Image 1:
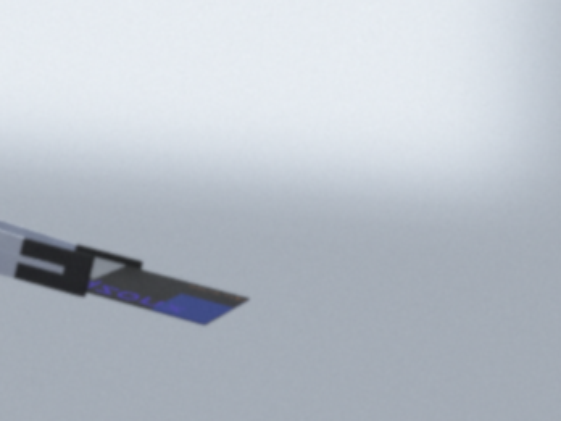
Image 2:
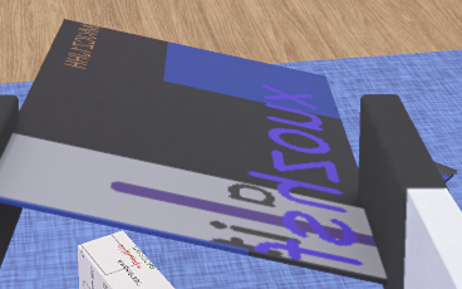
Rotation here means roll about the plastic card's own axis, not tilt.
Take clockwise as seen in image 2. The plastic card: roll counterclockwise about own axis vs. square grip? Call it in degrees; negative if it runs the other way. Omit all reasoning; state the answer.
-13

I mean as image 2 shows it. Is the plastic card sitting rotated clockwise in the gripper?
yes
